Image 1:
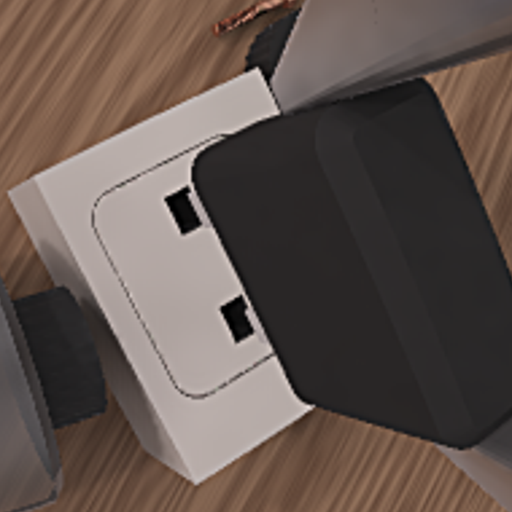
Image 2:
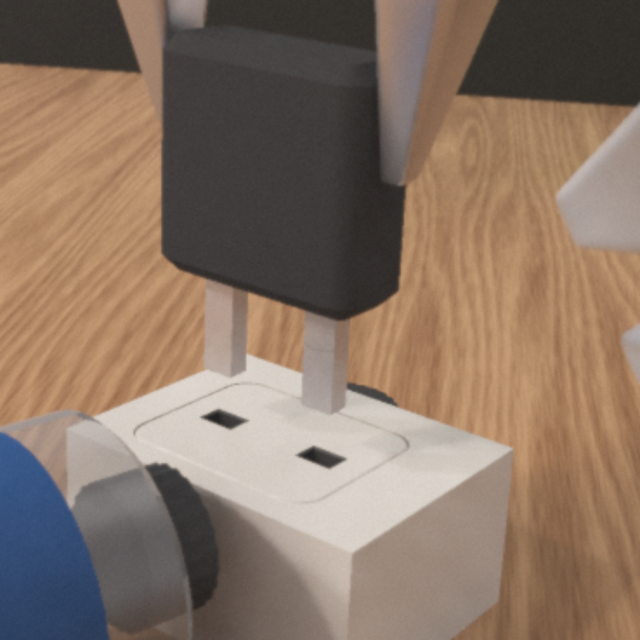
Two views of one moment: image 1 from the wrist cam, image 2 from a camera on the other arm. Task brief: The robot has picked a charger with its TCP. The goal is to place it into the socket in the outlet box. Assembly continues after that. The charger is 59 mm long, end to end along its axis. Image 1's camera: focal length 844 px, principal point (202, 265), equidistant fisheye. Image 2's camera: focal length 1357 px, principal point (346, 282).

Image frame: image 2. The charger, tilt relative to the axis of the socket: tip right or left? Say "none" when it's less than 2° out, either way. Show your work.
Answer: Tip at (272, 389)
50 mm back along its center line: (283, 102)
If it were straight, that would be at (282, 102)
The difference has a component of 0.6 px right
At about 6.28 px/mm, that's 0.6 / 6.28 = 0.1 mm
Its back end leans asin(0.1 / 50) = 0° that way
Answer: none
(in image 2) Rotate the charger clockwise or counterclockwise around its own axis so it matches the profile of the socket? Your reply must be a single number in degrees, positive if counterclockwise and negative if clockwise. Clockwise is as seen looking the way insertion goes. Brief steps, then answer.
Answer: Across its tip, its midline runs from (211, 366) to (337, 413)
Matched to the socket, that would run from (211, 366) to (337, 413)
So it's rolled about 0°
Answer: 0
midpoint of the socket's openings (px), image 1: (213, 265)
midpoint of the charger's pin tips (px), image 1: (233, 264)
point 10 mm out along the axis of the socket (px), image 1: (235, 265)
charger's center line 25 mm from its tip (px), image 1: (304, 264)
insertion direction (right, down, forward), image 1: [-0.37, 0.00, 0.93]
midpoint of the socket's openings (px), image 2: (271, 437)
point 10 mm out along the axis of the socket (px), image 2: (273, 384)
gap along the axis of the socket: 9.1 mm
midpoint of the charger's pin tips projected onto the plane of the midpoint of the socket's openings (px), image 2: (271, 437)
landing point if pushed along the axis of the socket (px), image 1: (212, 264)
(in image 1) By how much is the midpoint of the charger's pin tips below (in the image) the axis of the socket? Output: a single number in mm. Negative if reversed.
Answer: -0.2
